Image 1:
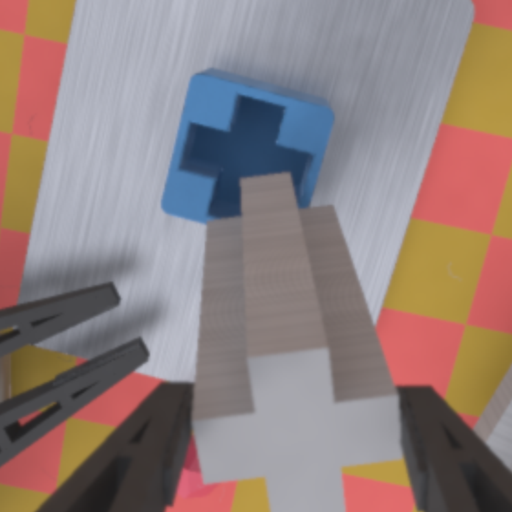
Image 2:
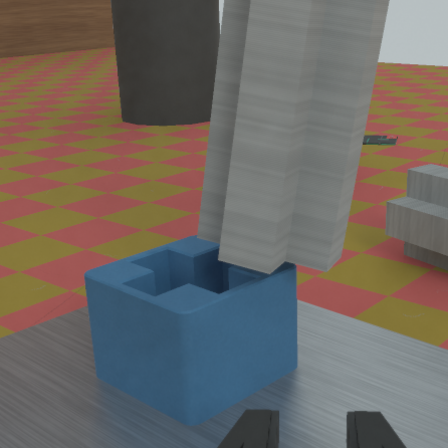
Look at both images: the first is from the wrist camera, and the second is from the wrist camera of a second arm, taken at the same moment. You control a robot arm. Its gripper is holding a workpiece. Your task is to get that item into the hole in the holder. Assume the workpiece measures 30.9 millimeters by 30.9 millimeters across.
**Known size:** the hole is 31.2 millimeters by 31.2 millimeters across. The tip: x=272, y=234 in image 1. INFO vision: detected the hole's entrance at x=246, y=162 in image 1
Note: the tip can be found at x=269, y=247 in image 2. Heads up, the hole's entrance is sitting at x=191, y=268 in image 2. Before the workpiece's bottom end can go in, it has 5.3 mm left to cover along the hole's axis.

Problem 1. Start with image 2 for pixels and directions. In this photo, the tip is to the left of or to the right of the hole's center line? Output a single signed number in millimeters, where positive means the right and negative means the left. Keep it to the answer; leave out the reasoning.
18.1
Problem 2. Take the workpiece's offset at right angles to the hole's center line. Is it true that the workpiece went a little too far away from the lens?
No
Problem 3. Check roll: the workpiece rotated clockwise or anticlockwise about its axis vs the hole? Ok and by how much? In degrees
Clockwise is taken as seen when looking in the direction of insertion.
Anticlockwise, 22°
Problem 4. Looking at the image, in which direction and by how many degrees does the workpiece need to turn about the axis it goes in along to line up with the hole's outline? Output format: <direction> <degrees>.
clockwise 22
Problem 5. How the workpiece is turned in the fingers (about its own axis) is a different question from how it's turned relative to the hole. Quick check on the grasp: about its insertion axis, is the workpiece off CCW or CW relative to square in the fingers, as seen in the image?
CCW
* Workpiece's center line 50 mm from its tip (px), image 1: x=285, y=337
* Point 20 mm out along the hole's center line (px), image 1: x=240, y=176
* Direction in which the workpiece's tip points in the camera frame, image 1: [-0.04, -0.38, 0.92]
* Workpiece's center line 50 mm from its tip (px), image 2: x=304, y=18
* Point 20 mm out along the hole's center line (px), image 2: x=185, y=184
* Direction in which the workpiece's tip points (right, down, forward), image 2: [-0.15, 0.92, 0.35]
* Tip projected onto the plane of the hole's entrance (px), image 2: x=270, y=269
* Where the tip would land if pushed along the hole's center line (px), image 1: x=273, y=229
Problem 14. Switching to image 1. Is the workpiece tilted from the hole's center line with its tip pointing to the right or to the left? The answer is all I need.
Left
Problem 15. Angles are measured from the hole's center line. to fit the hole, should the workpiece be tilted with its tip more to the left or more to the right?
right
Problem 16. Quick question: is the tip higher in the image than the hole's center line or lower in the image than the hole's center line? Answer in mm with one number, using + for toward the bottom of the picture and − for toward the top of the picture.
17.1
